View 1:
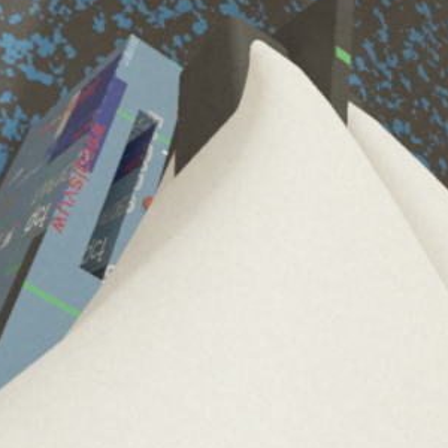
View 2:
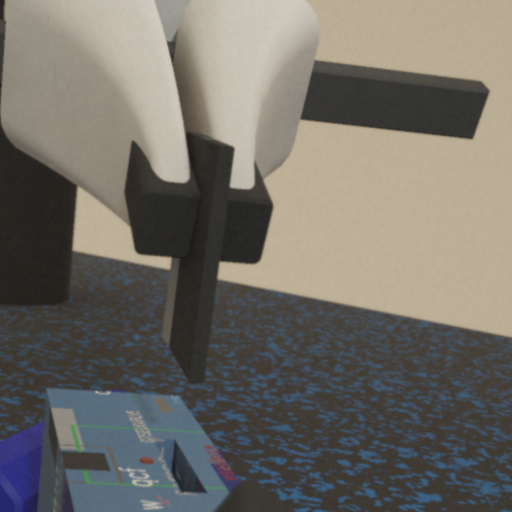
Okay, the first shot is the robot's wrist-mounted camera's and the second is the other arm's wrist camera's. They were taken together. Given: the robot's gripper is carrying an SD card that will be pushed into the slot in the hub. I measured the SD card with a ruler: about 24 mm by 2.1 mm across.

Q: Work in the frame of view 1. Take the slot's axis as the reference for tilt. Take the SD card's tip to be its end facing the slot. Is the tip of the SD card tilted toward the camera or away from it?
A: toward

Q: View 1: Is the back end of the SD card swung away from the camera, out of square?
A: Yes

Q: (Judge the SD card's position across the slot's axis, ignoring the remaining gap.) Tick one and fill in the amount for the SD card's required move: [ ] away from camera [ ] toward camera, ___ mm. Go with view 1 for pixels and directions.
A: Away from camera, 4.9 mm

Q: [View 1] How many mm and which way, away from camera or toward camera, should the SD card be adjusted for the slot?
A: 4.9 mm away from the camera.

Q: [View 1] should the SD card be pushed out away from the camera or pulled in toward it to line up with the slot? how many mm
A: pushed out away from the camera, 4.9 mm

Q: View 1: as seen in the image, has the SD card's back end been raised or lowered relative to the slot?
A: it's been raised.

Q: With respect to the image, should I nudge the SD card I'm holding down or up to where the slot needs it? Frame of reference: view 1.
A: up

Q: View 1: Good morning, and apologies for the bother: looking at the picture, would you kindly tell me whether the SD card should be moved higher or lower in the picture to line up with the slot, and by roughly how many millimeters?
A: Higher, by 3.2 mm
